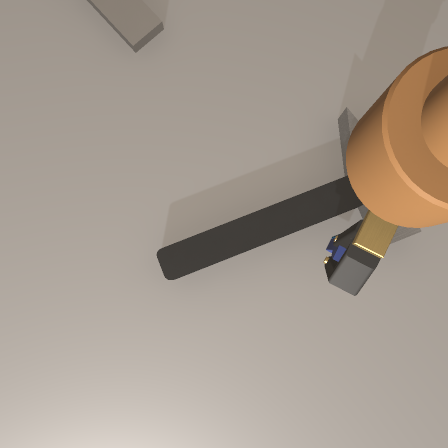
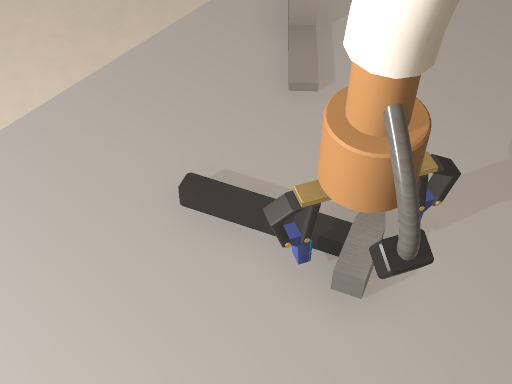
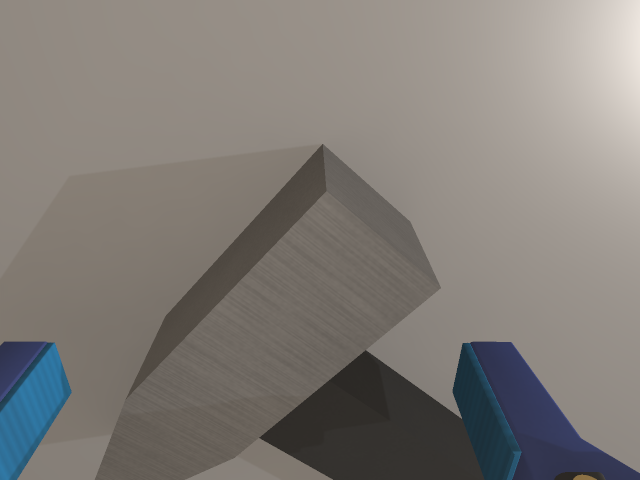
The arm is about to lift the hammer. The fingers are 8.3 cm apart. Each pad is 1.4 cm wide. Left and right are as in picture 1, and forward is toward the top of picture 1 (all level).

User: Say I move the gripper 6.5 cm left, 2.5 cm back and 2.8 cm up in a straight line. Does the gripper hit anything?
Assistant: Yes
